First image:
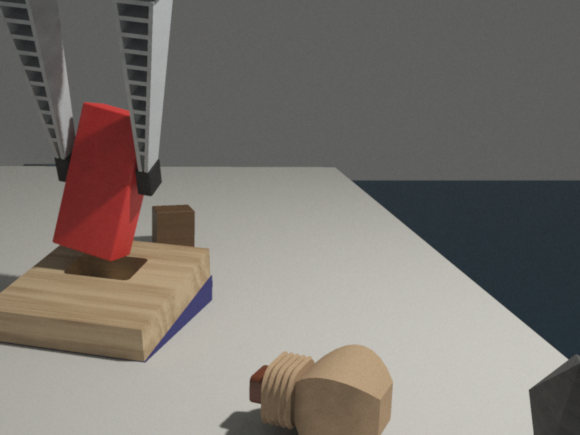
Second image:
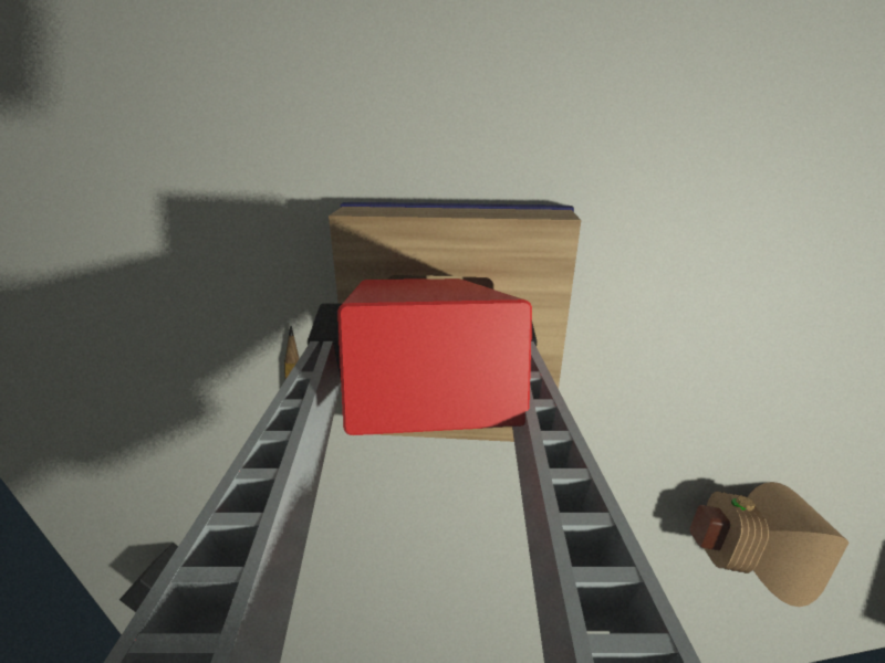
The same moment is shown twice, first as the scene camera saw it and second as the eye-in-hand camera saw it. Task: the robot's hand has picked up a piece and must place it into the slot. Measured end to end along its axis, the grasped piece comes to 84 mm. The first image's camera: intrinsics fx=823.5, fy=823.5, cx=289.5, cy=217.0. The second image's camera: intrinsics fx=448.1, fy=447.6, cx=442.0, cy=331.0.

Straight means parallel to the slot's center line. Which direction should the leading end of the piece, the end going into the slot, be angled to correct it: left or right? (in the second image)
right
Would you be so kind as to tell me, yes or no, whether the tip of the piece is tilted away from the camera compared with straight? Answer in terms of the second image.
Yes
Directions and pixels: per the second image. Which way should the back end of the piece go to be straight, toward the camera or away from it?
Away from the camera, by 19°.
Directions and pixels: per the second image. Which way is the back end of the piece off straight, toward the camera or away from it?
Toward the camera, by 19°.
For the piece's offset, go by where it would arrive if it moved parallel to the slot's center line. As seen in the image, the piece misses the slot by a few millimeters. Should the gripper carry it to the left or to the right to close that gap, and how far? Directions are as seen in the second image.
To the right, 10.0 mm
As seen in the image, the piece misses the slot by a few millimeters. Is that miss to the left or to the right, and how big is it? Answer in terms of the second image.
To the left, 10.0 mm
